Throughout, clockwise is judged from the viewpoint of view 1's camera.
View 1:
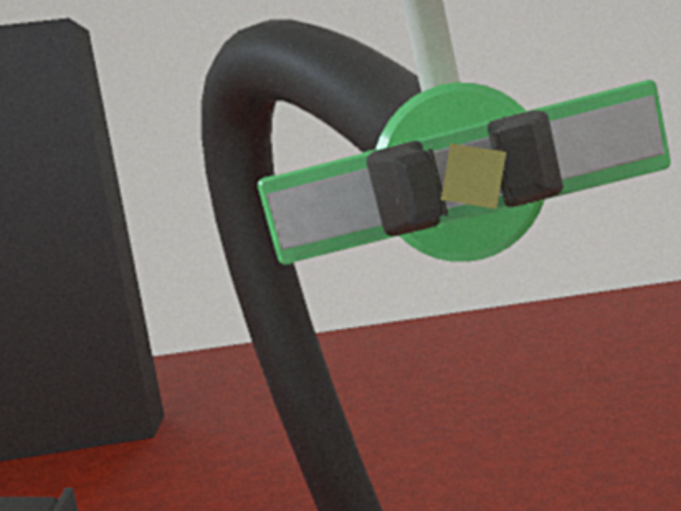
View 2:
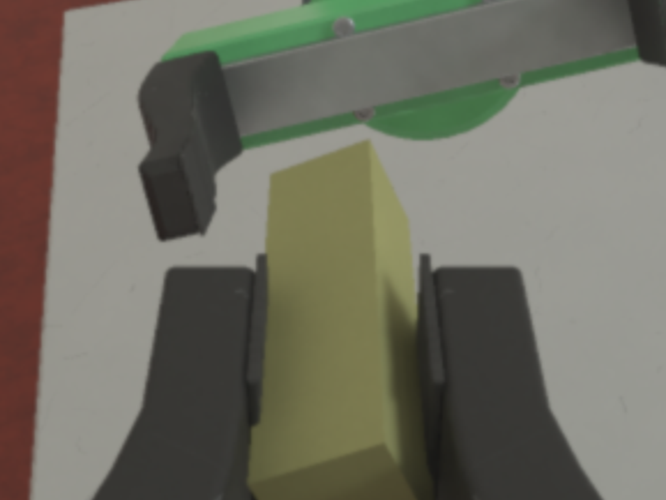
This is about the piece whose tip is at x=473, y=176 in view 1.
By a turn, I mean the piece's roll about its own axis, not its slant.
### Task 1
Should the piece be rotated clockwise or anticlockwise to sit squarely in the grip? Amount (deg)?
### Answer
23° anticlockwise
